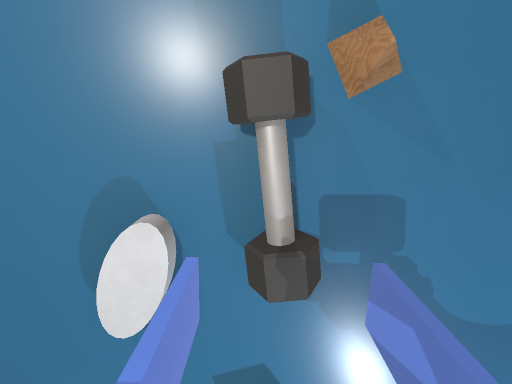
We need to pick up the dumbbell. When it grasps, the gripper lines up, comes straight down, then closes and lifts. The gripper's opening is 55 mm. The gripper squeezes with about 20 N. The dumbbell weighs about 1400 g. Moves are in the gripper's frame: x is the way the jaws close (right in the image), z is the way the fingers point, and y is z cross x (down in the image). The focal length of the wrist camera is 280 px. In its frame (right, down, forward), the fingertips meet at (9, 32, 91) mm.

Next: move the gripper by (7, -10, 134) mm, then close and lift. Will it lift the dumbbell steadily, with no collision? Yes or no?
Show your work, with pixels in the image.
Open fingertips: (243, 182) and (313, 184)
Their height above the table: 38 mm
Way in: clear.
The fingers overlap it by 2 mm from their tips.
They meet a corner or a slope.
That's too steep for friction to hold.
Answer: No
